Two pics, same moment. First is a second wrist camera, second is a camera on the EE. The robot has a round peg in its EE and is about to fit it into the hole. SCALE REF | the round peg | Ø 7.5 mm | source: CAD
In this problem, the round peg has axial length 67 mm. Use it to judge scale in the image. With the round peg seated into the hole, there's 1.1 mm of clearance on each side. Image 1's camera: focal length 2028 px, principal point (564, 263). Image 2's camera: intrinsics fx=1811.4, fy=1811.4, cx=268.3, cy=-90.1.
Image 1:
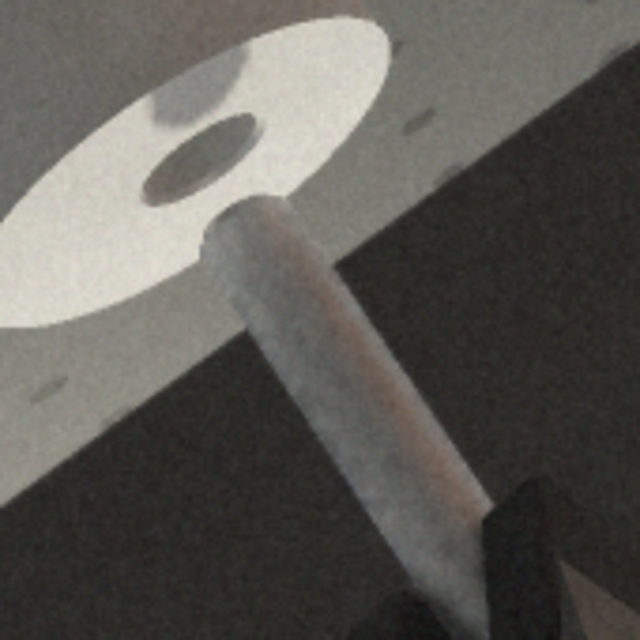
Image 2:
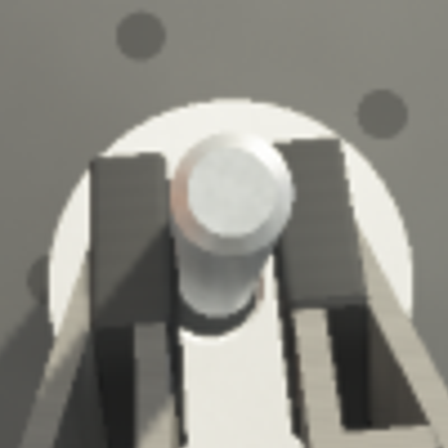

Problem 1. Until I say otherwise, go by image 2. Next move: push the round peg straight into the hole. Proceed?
Yes. It's lined up and straight, so guide it straight in.
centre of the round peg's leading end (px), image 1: (236, 216)
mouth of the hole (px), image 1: (204, 160)
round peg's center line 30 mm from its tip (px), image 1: (466, 561)
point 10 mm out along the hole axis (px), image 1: (281, 268)
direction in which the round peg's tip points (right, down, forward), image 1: [-0.56, -0.79, 0.23]
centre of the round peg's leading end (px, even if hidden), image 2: (216, 277)
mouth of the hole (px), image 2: (209, 287)
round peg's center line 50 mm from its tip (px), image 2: (226, 220)
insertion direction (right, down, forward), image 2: [-0.02, 0.30, 0.95]
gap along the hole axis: 4.7 mm
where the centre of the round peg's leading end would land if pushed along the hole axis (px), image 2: (217, 282)
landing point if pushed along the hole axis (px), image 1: (200, 166)

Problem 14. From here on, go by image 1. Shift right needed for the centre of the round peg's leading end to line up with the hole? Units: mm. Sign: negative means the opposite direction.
0.5
